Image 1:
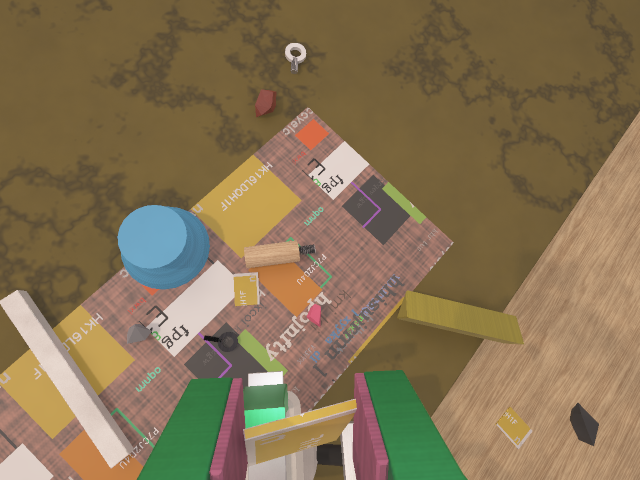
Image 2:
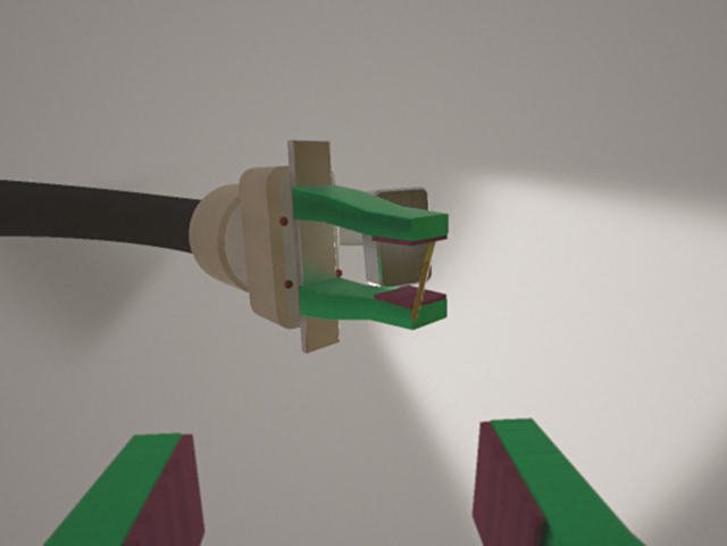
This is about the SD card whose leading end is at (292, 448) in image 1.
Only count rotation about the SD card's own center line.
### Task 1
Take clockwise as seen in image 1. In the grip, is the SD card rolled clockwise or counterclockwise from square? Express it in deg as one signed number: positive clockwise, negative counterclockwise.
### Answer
-13
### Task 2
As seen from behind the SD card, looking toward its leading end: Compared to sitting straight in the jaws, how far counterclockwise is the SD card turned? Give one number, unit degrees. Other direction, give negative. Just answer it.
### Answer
+13
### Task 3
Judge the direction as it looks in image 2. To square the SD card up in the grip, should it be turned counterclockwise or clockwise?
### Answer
Counterclockwise
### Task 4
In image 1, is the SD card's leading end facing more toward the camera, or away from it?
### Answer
Away
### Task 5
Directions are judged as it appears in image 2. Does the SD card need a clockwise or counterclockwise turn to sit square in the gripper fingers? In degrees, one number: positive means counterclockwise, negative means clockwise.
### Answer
+13
